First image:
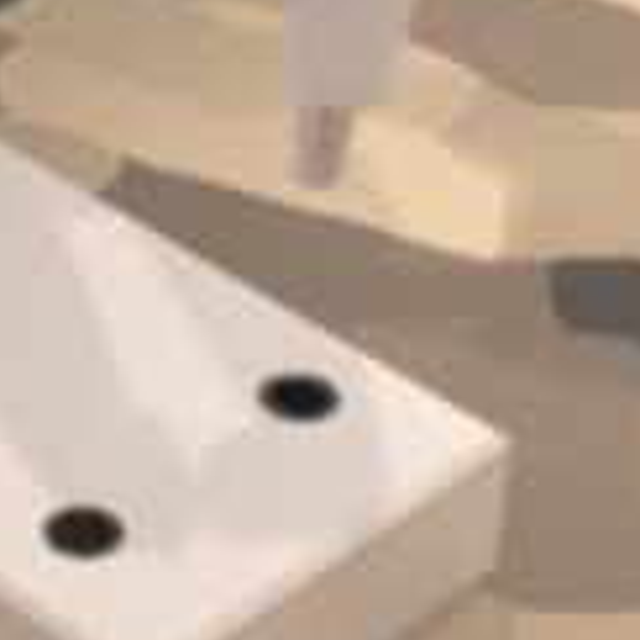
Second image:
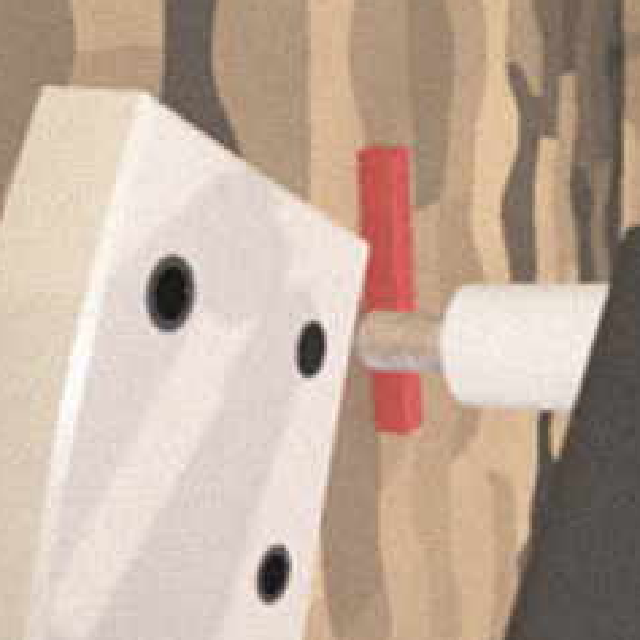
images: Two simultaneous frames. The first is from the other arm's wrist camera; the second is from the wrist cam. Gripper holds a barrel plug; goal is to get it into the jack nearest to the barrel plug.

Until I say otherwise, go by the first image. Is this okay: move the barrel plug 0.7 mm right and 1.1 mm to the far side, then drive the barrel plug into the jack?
Not yet. That move goes the wrong way. Swing the barrel plug's rear end 7 degrees left and 3 degrees to the near side, pivoting on its tip. Move the barrel plug 0.7 mm right and 1.1 mm to the near side. Then slide it straight in.
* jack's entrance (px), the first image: [299, 397]
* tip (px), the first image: [312, 180]
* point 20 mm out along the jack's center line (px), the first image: [314, 230]
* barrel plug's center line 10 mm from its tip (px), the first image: [332, 88]
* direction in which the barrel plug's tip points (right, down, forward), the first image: [-0.14, 0.80, 0.58]
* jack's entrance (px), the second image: [171, 293]
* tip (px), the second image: [368, 339]
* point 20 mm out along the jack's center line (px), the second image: [328, 320]
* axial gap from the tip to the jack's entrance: 24.9 mm
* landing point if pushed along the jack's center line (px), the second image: [165, 304]
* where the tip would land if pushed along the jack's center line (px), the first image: [293, 390]
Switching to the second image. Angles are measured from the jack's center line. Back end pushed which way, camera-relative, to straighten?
Away from the camera.
